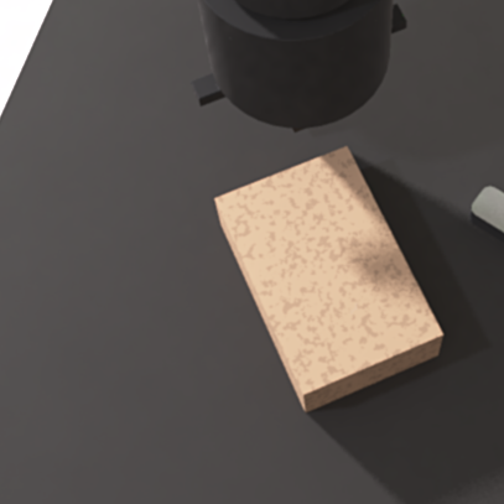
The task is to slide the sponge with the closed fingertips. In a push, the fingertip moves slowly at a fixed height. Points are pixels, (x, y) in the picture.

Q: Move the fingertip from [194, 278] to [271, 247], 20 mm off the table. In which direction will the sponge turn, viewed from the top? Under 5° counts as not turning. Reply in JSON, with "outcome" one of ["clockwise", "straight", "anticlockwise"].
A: {"outcome": "clockwise"}
